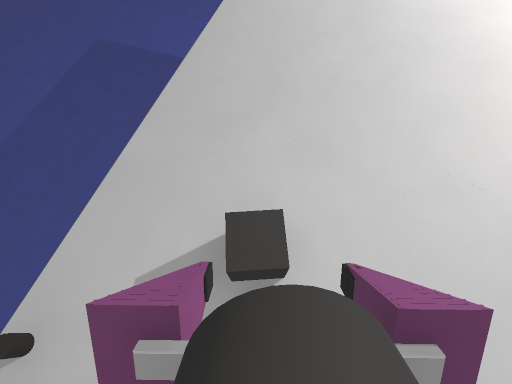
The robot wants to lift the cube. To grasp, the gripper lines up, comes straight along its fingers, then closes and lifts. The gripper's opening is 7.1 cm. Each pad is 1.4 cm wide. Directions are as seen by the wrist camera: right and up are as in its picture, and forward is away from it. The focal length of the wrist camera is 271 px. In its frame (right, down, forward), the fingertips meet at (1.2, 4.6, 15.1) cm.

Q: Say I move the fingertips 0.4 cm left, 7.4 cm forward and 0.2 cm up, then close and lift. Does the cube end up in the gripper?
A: Yes.
